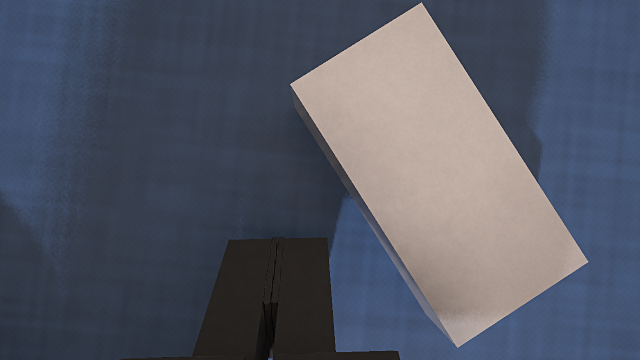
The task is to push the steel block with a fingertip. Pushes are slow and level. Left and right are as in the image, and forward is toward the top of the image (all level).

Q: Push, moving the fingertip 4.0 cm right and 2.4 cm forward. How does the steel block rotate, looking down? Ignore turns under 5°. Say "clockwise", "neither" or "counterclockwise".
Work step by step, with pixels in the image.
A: The push goes from (280, 262) to (414, 179).
In the image, it goes mostly right.
The center of mass is at (423, 175).
The push's line passes through the center of mass.
Pushing right, through the center of mass, slides it with almost no turn.
Answer: neither

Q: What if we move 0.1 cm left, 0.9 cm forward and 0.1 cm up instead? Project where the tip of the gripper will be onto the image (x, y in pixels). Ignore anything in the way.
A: (276, 232)
